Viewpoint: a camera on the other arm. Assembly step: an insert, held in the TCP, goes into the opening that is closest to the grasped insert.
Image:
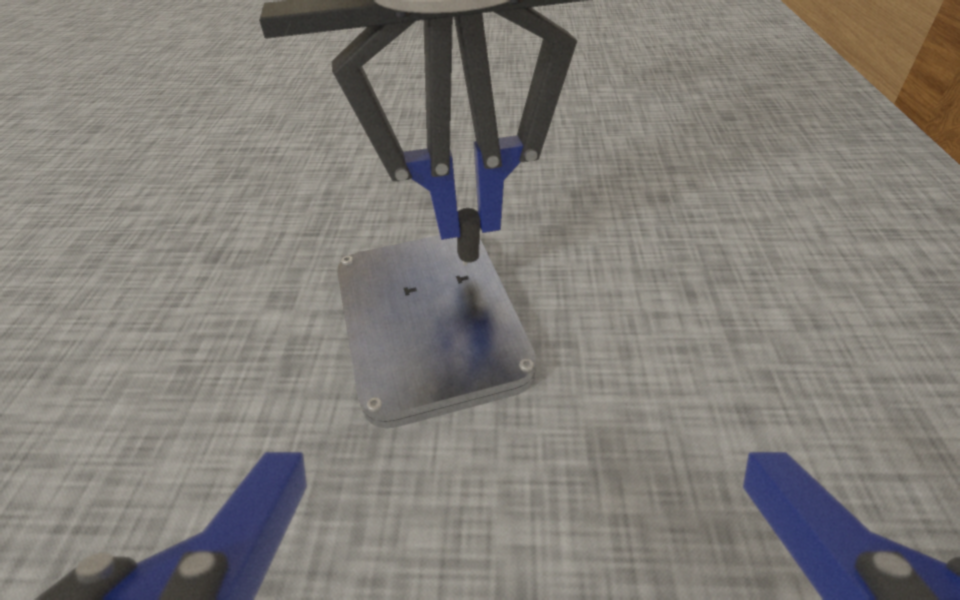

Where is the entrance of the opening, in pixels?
(462, 278)
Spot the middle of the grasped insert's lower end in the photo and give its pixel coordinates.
(467, 261)
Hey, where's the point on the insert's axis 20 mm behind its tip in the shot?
(468, 225)
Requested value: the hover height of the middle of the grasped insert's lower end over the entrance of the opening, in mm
6.5 mm
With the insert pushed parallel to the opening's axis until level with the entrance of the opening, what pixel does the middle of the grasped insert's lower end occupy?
(468, 272)
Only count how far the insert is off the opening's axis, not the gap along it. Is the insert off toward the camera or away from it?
away
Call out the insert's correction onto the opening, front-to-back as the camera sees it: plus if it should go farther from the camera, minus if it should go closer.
-3.9 mm
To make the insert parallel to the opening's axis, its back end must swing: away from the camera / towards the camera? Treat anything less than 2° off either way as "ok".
ok
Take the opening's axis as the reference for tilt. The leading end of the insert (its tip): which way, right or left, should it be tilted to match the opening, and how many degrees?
Right, 4°
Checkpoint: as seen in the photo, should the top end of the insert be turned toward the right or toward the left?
left
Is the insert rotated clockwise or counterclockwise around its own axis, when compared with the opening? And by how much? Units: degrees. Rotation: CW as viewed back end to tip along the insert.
Unclear from this view: somewhere between 14° clockwise and 18° counterclockwise. A closer look or another angle would help.
